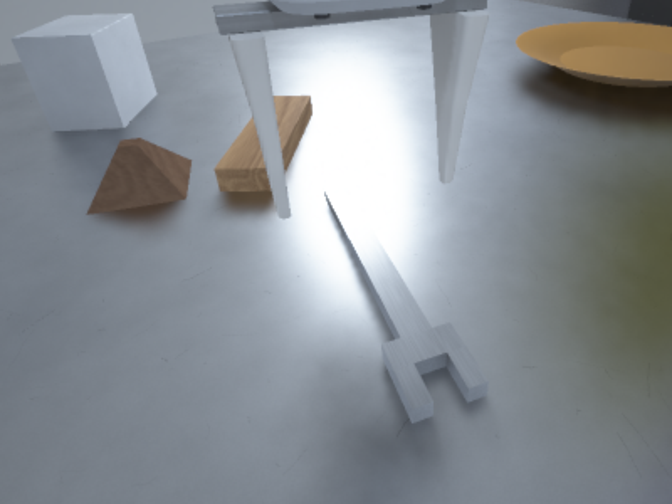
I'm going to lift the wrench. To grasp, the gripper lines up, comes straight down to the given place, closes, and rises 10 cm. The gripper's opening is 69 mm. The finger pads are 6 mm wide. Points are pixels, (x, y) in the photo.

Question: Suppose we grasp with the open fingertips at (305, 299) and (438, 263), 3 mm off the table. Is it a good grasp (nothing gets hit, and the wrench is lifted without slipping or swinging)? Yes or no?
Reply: Yes
